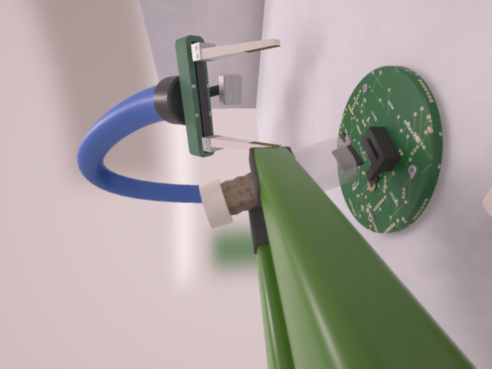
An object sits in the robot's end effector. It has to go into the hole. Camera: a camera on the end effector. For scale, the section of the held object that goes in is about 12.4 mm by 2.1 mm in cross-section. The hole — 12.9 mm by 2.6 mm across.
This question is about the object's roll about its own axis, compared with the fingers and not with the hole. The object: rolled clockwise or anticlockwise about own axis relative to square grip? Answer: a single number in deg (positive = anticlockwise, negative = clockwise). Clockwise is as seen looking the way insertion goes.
-21.4
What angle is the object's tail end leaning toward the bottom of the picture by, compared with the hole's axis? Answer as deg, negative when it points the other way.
17.1
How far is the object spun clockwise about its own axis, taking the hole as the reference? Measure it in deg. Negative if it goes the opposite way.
3.3
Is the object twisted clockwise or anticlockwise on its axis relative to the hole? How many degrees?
3.3 deg clockwise
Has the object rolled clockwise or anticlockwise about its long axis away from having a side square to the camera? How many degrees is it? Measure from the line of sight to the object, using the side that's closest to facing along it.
30.1 deg anticlockwise
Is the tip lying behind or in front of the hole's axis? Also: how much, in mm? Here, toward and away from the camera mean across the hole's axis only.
1 mm behind
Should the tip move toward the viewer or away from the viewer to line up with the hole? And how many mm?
1 mm toward
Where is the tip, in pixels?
[357, 154]
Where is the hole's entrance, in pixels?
[372, 149]
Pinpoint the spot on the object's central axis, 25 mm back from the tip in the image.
[308, 171]
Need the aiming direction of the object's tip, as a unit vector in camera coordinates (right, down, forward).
[0.94, -0.33, 0.05]
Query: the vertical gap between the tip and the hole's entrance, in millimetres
7
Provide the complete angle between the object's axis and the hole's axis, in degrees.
17.1
